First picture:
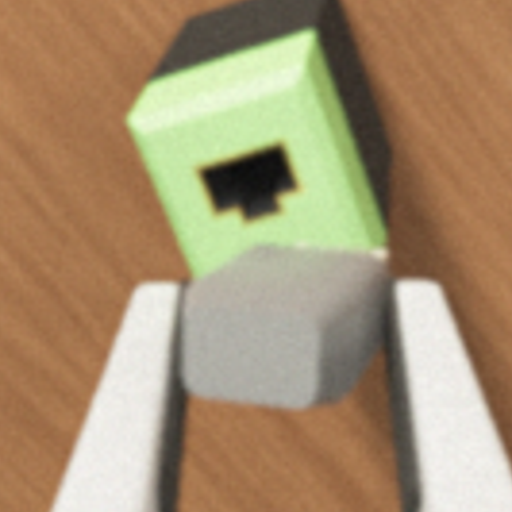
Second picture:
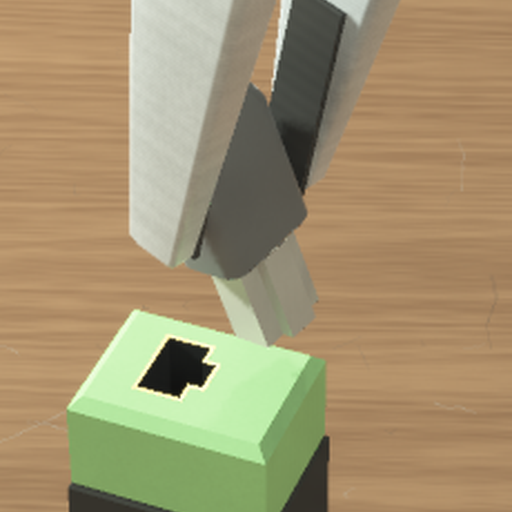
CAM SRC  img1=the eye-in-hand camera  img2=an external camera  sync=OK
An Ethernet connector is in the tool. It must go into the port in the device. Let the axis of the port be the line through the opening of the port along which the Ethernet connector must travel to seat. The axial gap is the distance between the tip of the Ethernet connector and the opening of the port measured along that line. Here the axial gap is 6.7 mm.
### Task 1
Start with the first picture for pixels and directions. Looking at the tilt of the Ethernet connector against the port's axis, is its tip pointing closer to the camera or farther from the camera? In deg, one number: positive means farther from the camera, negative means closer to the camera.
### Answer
+13
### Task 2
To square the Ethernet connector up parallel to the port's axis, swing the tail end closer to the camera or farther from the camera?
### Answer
farther
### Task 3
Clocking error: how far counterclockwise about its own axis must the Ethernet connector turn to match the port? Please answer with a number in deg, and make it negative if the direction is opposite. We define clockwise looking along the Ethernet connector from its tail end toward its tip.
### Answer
+20
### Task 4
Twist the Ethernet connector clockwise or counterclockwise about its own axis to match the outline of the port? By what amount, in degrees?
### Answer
counterclockwise, 20°
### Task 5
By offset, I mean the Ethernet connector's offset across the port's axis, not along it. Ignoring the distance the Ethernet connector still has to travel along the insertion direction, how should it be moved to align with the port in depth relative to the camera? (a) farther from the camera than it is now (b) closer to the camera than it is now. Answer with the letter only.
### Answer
b
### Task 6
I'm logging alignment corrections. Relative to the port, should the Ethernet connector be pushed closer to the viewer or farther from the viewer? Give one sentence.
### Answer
It should be pushed closer to the viewer.
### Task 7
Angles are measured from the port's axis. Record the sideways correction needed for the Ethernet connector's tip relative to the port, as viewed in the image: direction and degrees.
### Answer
Left, 12°
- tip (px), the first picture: (340, 272)
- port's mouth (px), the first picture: (248, 179)
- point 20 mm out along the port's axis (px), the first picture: (227, 245)
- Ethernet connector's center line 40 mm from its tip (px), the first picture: (255, 352)
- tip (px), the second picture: (278, 319)
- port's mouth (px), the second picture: (174, 367)
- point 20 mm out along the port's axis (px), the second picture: (170, 262)
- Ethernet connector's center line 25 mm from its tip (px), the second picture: (226, 185)
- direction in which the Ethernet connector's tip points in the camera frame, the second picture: [0.32, 0.76, 0.56]
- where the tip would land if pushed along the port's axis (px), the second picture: (278, 354)
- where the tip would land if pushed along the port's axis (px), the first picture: (343, 249)
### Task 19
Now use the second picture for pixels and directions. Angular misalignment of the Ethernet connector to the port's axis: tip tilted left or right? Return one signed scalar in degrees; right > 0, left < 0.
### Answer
+17
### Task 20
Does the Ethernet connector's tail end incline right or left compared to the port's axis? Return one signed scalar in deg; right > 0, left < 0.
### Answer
-17
